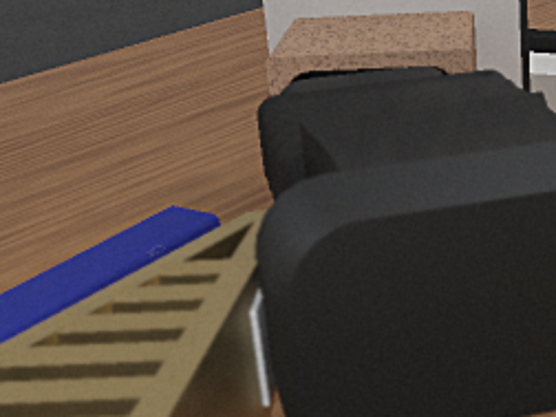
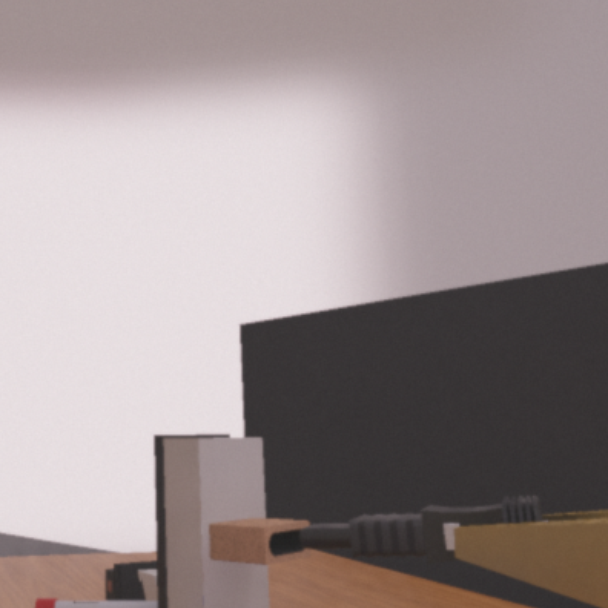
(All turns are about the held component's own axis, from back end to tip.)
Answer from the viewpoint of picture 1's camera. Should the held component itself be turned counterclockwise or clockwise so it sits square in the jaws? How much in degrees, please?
0.7 degrees clockwise
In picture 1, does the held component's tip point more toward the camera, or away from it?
away
